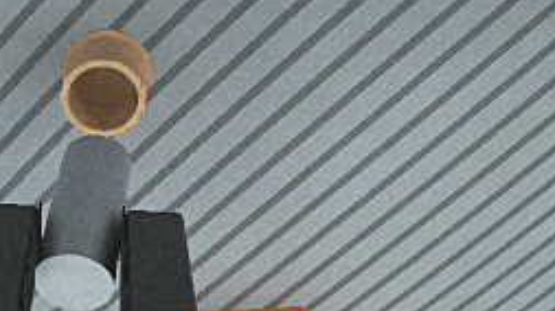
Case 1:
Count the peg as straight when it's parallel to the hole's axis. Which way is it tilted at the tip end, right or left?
right
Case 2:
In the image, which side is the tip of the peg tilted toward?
Right
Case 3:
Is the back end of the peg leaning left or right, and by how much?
Left, 3°
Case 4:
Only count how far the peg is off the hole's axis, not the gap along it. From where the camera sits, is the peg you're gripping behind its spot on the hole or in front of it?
In front
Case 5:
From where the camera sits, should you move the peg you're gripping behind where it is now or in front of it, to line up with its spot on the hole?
Behind
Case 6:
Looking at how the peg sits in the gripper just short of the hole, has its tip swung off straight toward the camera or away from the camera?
Its tip has swung 10° toward the camera.
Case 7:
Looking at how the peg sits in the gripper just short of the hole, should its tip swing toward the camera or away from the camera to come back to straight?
Its tip should swing 10° away from the camera.
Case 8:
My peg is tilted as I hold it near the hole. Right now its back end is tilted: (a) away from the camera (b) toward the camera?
a
